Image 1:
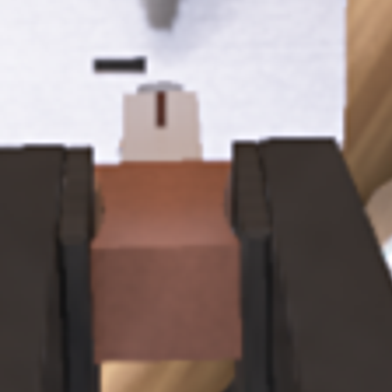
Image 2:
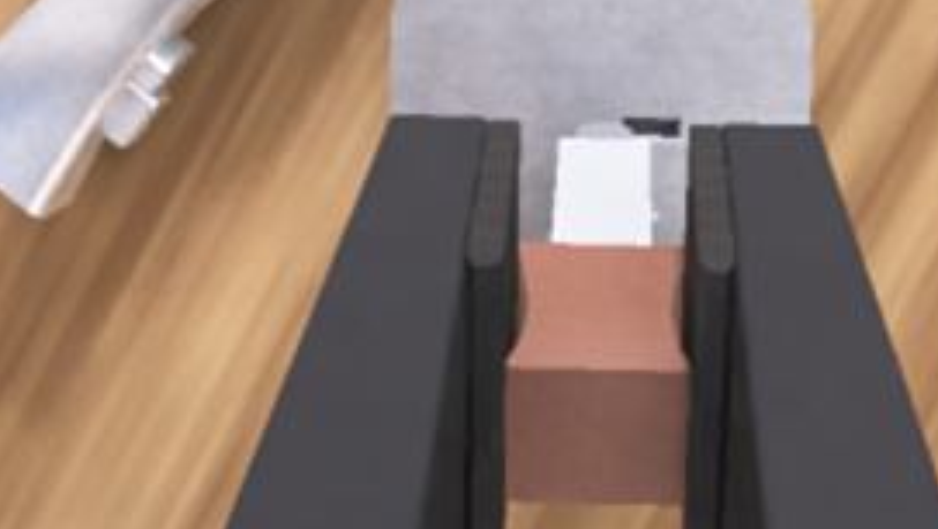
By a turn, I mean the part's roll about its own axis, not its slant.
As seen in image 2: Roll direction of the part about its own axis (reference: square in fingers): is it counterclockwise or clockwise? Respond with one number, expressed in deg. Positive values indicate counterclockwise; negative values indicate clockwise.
0
